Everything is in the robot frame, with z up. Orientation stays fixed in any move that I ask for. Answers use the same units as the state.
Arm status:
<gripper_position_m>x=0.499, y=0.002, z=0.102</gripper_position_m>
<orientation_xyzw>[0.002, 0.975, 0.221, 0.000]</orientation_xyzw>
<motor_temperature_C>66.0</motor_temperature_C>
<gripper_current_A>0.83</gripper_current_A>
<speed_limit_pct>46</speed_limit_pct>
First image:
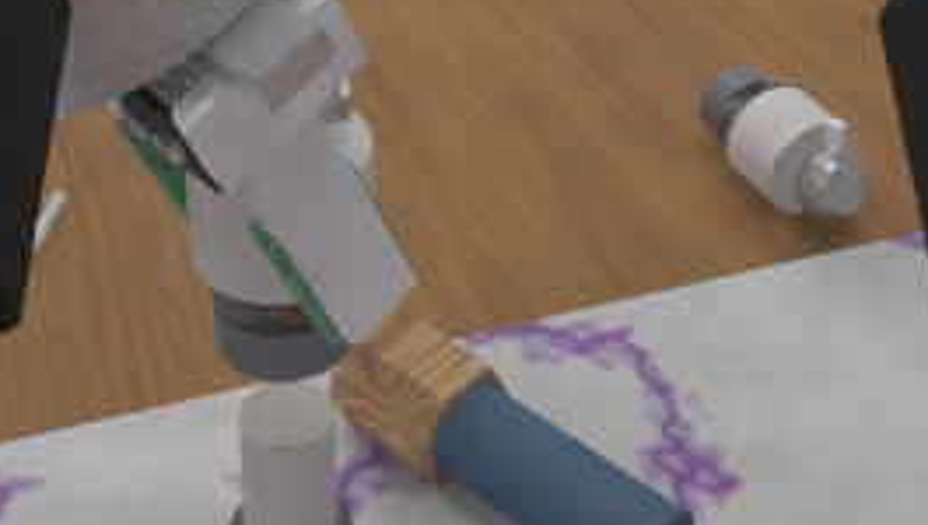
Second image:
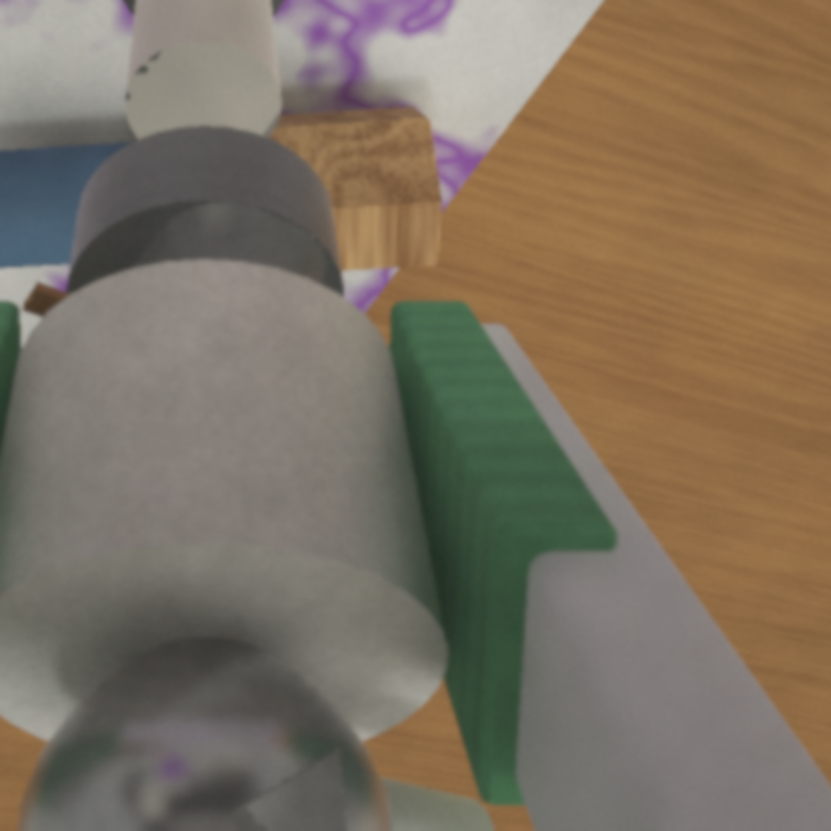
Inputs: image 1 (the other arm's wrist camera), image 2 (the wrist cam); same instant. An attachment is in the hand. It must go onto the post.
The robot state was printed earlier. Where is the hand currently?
x=0.499, y=0.002, z=0.102
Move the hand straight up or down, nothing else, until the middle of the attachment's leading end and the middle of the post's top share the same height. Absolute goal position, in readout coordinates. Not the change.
x=0.499, y=0.002, z=0.083
